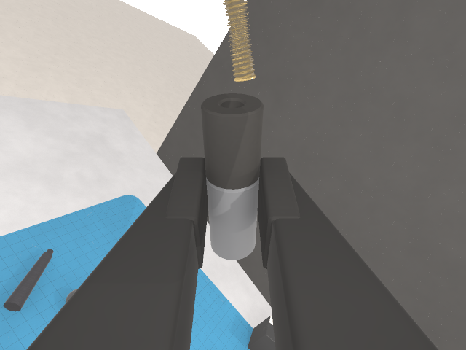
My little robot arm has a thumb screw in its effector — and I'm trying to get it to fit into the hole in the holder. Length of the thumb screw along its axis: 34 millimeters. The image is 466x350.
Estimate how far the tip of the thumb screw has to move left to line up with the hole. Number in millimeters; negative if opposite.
+2.4

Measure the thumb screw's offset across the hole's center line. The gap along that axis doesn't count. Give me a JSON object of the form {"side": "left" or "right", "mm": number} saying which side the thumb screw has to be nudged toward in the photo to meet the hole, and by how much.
{"side": "left", "mm": 2.4}

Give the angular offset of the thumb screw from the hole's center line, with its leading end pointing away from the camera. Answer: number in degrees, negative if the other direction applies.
-8

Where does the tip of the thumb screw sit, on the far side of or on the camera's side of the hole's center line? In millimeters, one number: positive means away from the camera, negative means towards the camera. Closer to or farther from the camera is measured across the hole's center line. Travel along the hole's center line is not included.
-5.5

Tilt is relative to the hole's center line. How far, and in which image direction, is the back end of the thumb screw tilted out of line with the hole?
8° to the left

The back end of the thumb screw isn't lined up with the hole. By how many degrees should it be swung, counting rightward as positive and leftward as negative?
+8°
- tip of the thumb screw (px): (244, 79)
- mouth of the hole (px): (232, 102)
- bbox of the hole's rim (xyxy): [220, 98, 244, 107]
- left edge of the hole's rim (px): (220, 102)
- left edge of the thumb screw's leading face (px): (234, 81)
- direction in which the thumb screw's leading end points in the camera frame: [0.15, 0.89, 0.44]
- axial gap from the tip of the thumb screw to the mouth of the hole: 6.3 mm
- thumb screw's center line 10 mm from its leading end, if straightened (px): (246, 14)
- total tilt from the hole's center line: 12 degrees
